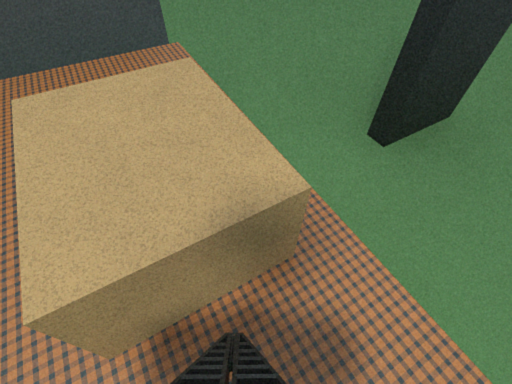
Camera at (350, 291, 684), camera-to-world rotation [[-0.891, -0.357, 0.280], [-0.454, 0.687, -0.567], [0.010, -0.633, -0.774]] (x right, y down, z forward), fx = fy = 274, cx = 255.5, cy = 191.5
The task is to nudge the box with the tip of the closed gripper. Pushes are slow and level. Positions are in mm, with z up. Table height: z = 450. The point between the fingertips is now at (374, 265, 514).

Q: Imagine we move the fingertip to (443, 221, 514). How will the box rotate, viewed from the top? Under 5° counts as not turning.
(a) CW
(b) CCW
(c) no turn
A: c
